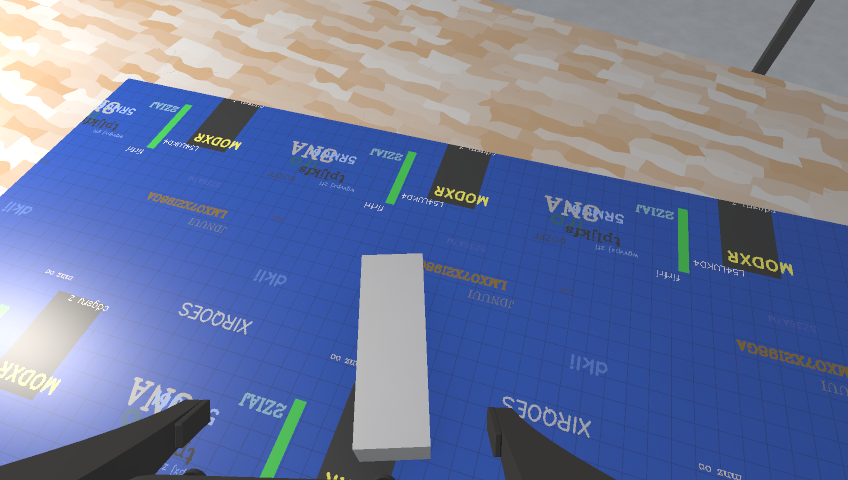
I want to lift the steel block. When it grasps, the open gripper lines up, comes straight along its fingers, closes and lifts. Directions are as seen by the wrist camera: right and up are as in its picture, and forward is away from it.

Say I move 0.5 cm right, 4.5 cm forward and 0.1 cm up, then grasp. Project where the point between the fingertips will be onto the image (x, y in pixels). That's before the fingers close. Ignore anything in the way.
(379, 370)

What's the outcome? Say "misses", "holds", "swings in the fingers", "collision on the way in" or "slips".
misses

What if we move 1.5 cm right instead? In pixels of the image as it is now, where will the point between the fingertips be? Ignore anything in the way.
(396, 413)

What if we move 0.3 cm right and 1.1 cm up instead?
(359, 376)

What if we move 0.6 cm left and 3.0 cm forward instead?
(343, 383)

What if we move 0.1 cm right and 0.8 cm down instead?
(351, 441)

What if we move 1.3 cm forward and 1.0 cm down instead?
(354, 429)
